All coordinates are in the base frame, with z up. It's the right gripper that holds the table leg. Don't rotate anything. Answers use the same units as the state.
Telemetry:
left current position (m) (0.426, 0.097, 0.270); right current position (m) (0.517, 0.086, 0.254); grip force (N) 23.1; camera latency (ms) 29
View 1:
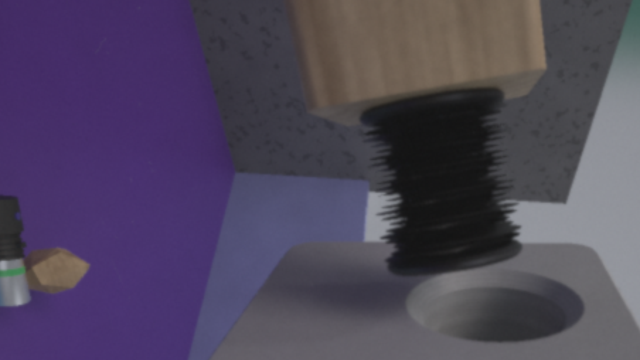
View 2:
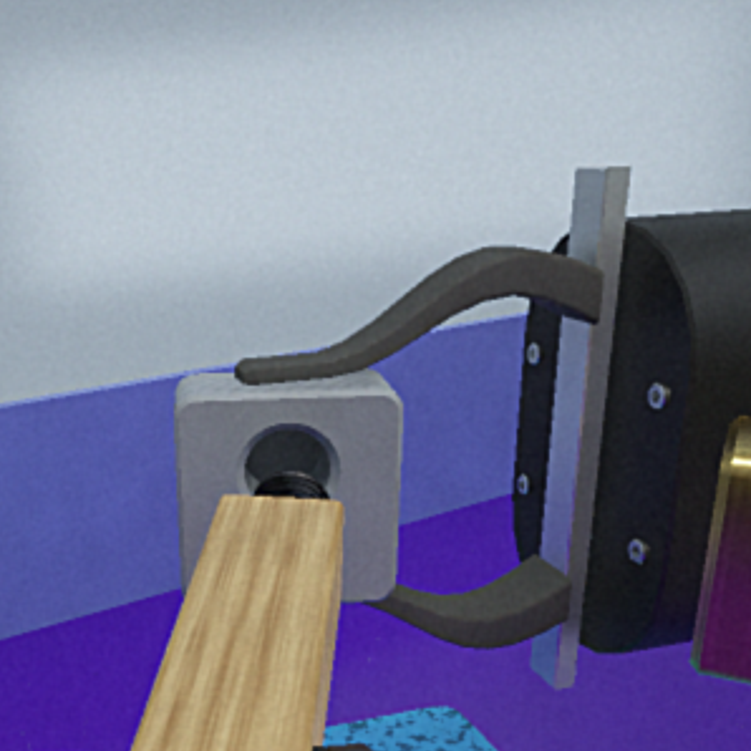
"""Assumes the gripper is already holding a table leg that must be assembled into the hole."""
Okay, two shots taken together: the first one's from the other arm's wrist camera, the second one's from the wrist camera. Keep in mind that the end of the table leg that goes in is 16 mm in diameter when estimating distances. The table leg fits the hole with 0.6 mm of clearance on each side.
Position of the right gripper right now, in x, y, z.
(0.517, 0.086, 0.254)
